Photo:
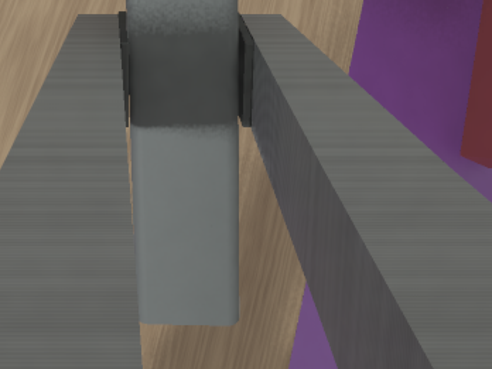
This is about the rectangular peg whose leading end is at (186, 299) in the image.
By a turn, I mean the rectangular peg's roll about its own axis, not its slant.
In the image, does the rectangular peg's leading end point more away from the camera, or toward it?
away
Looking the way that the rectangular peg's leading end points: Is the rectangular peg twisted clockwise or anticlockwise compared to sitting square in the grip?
clockwise
